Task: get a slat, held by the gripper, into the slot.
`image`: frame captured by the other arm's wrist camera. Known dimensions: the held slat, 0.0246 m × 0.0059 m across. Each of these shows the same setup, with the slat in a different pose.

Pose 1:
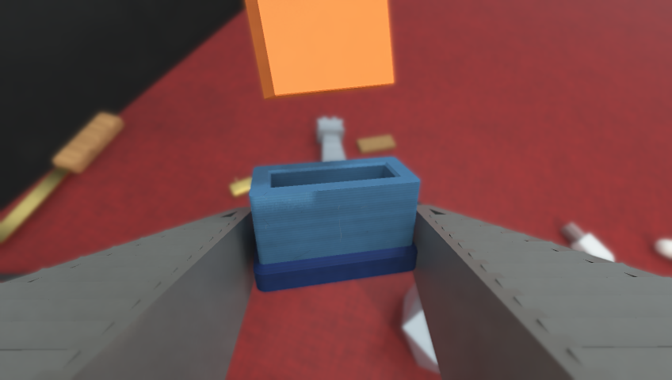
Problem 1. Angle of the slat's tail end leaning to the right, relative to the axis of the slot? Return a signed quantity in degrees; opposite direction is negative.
-7

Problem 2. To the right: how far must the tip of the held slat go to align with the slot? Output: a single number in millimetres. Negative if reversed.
0

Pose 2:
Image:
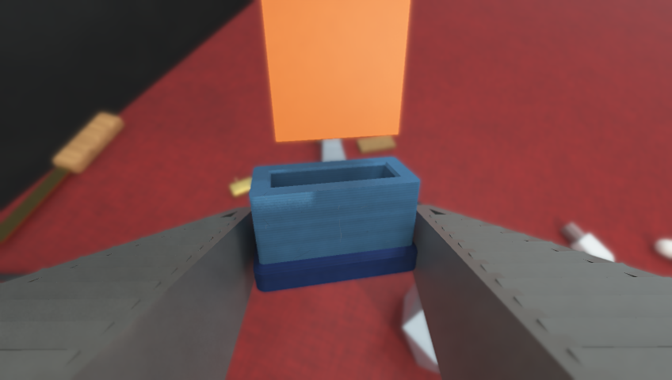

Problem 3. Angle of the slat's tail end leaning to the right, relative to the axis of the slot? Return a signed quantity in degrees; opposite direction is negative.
0

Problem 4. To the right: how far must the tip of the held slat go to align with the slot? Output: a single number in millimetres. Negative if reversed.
-1

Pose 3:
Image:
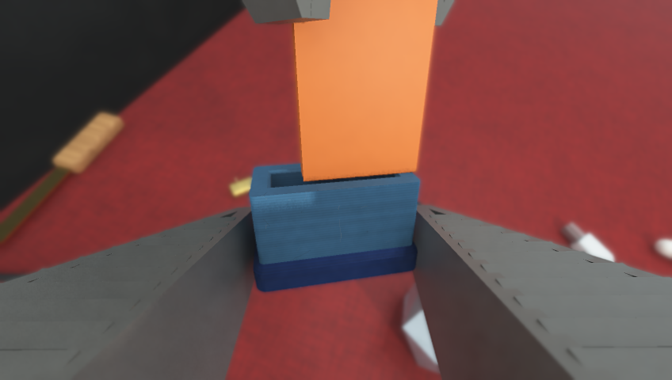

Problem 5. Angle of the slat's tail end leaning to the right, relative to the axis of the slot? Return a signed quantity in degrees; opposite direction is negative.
0

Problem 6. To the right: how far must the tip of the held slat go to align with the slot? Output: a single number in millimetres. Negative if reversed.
-6

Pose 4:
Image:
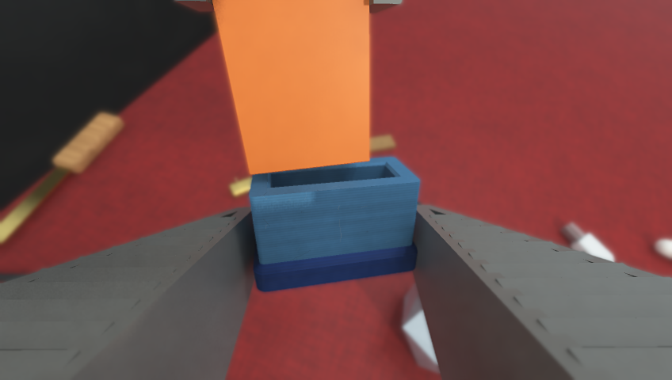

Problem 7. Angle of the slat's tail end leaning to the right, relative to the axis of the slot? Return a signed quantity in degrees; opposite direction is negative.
-3

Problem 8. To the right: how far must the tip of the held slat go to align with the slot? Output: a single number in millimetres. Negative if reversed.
5

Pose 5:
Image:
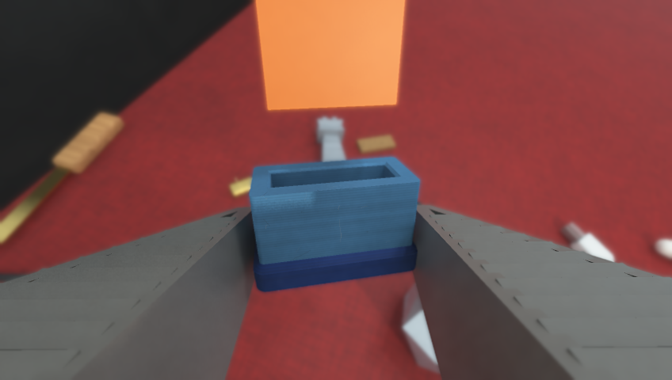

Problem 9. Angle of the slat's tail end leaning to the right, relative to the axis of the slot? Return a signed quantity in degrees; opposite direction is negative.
0

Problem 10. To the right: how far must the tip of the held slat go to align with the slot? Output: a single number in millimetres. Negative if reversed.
0
